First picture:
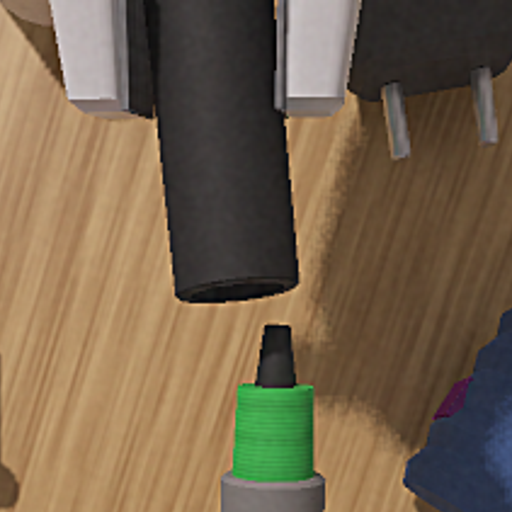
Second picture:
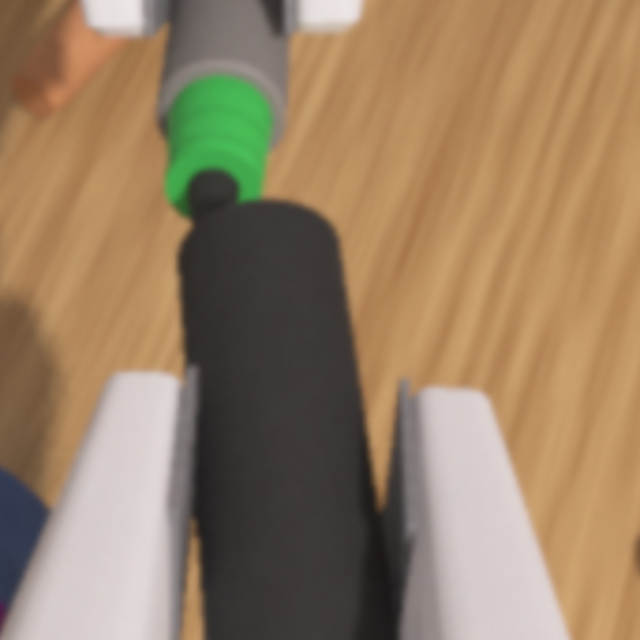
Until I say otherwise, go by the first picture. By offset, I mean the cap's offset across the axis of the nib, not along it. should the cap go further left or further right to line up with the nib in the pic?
further right

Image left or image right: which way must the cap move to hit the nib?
Image right

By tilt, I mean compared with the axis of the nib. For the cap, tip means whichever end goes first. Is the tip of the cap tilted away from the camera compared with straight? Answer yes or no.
no

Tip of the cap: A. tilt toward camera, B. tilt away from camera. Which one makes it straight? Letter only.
B

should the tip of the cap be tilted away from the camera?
yes

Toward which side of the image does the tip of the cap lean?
Right

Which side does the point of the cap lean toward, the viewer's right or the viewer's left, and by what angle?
The viewer's right, 7°

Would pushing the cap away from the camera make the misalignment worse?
No
